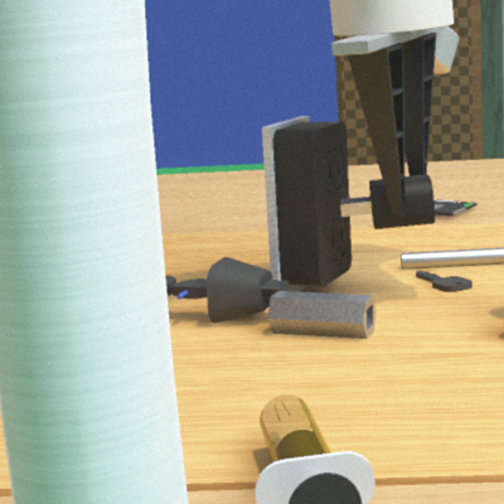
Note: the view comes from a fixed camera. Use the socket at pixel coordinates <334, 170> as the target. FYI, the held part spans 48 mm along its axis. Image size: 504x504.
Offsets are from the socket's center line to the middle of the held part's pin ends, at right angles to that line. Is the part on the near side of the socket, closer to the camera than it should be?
Yes
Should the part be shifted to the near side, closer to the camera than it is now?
No
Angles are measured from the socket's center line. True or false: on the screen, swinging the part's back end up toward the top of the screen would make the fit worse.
True
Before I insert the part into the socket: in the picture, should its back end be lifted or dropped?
Dropped
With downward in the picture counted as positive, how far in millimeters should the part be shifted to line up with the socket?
-19.5 mm
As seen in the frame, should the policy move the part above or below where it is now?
Above
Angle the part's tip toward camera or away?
away
